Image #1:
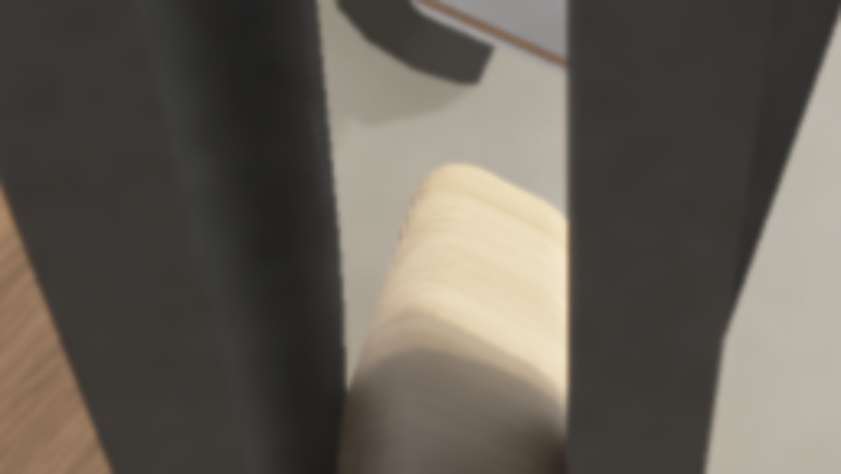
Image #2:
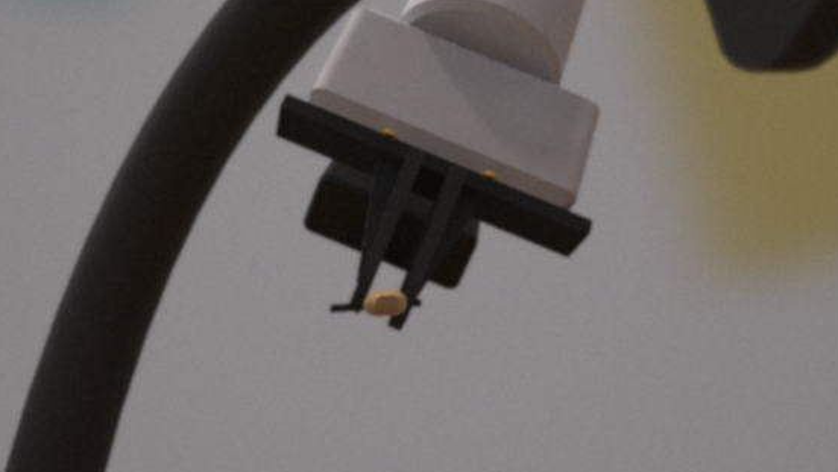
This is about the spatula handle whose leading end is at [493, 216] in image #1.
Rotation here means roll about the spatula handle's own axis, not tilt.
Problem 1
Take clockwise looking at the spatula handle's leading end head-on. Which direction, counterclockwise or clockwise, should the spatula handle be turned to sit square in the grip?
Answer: clockwise
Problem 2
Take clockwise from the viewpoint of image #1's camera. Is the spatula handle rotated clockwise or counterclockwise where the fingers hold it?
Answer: clockwise
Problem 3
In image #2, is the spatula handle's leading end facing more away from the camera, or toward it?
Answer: toward
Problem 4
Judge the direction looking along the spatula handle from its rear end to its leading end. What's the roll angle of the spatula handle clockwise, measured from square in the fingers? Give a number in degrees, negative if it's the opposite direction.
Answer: 26
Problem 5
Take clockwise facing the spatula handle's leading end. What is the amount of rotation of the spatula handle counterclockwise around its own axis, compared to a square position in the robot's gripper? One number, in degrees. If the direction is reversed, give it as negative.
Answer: 26
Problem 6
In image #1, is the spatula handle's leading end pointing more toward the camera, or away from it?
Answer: away
